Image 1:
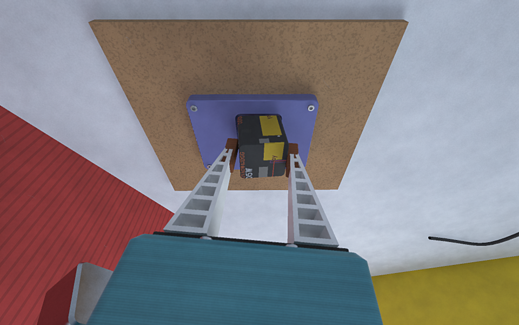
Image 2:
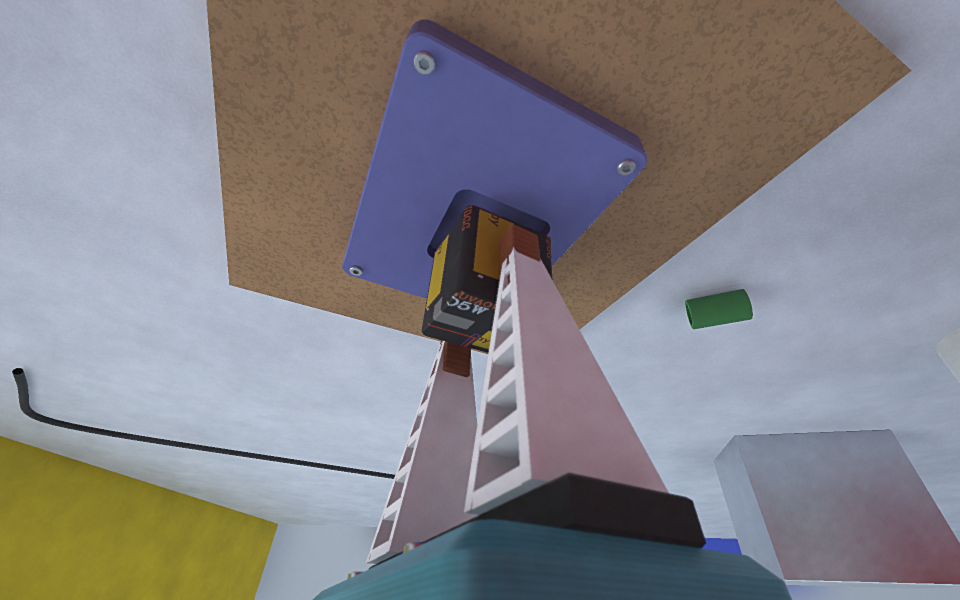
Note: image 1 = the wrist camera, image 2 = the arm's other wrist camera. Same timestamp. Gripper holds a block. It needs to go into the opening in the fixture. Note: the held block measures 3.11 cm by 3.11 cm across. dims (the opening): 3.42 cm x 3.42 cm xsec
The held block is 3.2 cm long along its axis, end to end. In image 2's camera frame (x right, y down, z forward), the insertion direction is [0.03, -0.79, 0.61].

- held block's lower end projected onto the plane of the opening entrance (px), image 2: (490, 242)
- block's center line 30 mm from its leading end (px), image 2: (484, 323)
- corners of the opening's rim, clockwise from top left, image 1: (234, 113), (282, 113), (279, 148), (238, 149)
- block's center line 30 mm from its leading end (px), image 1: (263, 160)

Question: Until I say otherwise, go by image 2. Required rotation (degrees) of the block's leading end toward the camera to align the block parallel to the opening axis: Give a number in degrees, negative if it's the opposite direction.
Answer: -6
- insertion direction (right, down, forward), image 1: [-0.01, -0.72, 0.70]
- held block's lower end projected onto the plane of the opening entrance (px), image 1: (258, 130)
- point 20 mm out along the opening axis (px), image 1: (258, 150)
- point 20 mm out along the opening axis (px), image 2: (484, 285)
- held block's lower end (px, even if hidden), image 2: (490, 246)
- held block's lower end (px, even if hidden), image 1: (258, 132)
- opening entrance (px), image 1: (258, 132)
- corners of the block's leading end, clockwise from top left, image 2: (470, 203), (552, 237), (506, 280), (434, 254)

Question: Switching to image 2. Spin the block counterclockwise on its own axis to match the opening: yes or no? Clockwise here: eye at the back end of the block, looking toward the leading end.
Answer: yes

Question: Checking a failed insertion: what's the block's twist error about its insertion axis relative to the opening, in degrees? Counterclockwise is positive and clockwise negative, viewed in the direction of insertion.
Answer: -2°
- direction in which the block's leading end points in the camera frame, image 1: [-0.12, -0.70, 0.71]
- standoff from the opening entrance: 2 mm

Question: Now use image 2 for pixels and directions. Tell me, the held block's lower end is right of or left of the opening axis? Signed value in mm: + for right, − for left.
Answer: 2

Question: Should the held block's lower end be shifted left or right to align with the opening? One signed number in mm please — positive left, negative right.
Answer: 2
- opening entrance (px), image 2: (486, 240)

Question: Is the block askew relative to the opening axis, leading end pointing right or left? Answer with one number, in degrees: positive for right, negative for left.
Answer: 1
